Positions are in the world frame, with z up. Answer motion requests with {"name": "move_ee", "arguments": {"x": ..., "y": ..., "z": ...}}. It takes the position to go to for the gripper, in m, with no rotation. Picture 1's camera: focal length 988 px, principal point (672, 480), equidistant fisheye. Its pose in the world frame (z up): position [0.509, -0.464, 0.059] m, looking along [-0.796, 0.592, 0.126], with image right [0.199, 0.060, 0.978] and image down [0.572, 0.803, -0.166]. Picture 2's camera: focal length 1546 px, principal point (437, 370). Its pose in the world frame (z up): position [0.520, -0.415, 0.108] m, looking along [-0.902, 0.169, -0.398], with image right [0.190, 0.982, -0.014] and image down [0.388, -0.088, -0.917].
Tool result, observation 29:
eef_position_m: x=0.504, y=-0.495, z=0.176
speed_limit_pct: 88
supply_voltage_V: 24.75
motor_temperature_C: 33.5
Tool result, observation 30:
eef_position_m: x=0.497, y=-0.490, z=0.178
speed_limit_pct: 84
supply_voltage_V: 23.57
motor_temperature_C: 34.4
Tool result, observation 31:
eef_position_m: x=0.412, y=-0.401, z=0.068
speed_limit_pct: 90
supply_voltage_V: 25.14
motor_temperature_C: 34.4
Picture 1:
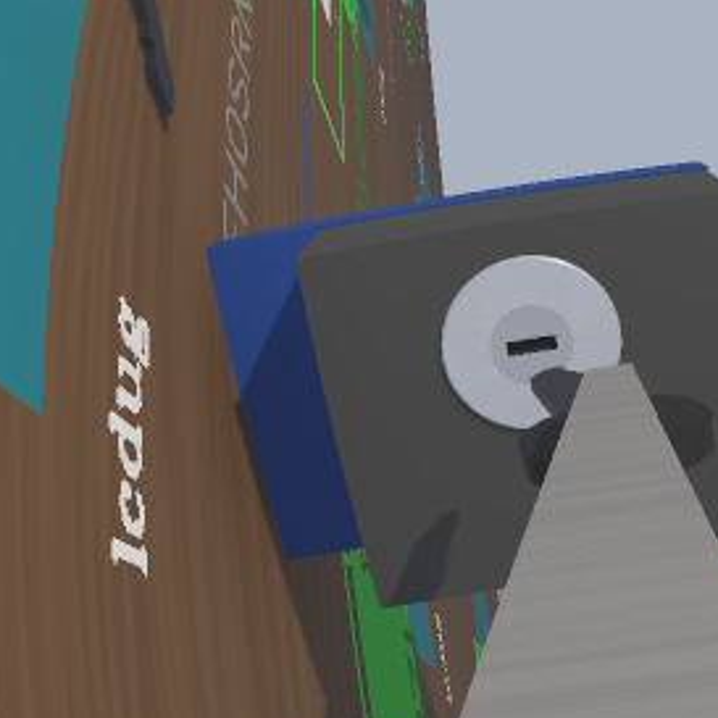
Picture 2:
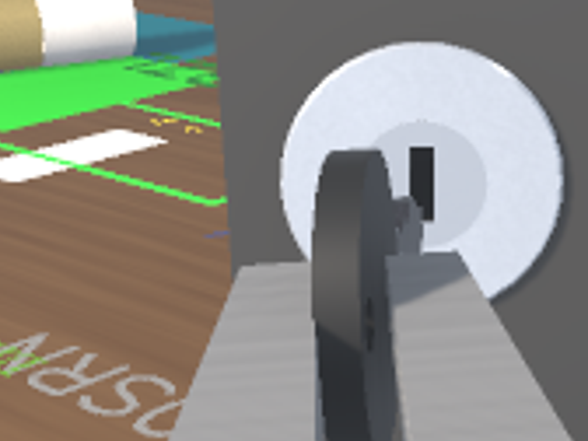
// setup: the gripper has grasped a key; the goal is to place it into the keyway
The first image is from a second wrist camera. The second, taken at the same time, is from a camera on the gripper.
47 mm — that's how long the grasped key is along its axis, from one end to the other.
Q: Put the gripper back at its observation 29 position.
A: {"name": "move_ee", "arguments": {"x": 0.504, "y": -0.495, "z": 0.176}}
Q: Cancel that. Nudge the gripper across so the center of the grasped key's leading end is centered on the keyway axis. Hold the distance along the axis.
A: {"name": "move_ee", "arguments": {"x": 0.412, "y": -0.400, "z": 0.066}}
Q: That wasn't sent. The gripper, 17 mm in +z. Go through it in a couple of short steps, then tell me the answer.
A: Now at x=0.412, y=-0.401, z=0.068
Move by x=0.000, y=0.000, z=0.017
x: 0.412 + 0.000 = 0.412
y: -0.401 + 0.000 = -0.401
z: 0.068 + 0.017 = 0.085
Answer: {"name": "move_ee", "arguments": {"x": 0.412, "y": -0.401, "z": 0.085}}
